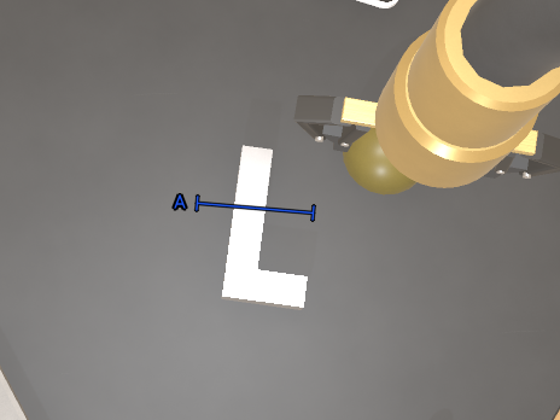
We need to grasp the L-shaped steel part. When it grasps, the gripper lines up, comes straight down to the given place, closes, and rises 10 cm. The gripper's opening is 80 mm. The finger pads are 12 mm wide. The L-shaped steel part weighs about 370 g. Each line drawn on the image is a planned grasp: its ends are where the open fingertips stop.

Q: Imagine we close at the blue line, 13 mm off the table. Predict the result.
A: It's held firmly, and lifts cleanly.
